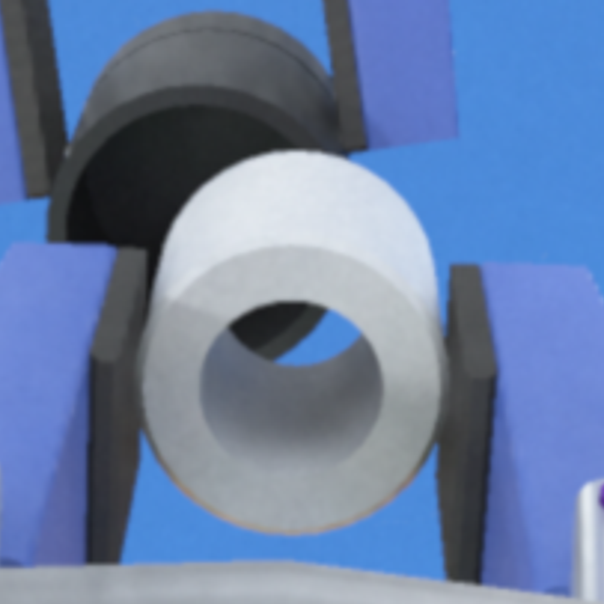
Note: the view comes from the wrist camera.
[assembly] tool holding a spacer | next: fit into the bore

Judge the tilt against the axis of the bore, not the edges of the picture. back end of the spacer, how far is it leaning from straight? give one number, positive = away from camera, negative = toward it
-2°
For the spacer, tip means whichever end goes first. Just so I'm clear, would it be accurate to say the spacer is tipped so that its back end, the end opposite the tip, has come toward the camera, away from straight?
Yes
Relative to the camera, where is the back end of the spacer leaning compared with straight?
Toward the camera
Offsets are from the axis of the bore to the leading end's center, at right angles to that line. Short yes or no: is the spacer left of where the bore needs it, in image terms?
No
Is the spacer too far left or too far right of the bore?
right
